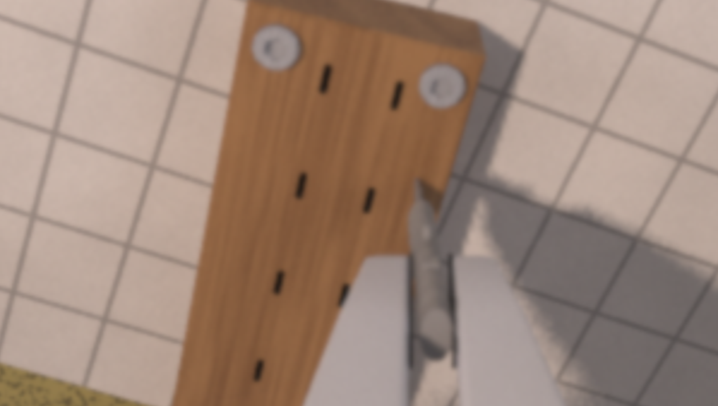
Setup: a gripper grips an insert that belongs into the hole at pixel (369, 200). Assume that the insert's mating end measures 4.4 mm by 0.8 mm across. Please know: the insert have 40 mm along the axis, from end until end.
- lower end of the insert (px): (417, 189)
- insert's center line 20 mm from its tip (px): (425, 254)
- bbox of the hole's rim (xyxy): [362, 186, 376, 214]
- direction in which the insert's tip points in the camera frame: [-0.06, -0.45, 0.89]
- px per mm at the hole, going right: 6.3

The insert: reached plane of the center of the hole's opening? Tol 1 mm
yes
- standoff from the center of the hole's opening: 0.2 mm
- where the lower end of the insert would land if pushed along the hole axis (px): (417, 189)

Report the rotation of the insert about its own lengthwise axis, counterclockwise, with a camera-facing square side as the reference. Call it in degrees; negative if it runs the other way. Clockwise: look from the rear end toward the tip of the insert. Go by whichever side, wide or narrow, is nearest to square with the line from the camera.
-7

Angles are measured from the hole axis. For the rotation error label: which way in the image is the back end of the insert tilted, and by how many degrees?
Right, 2°

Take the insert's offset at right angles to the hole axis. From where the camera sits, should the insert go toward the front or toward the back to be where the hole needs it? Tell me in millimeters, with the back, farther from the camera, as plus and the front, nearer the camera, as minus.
+2.0 mm

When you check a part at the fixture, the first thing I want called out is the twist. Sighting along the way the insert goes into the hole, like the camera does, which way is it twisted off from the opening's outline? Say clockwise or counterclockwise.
counterclockwise

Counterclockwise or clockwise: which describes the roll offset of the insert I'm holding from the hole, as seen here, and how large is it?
Counterclockwise, 14°.
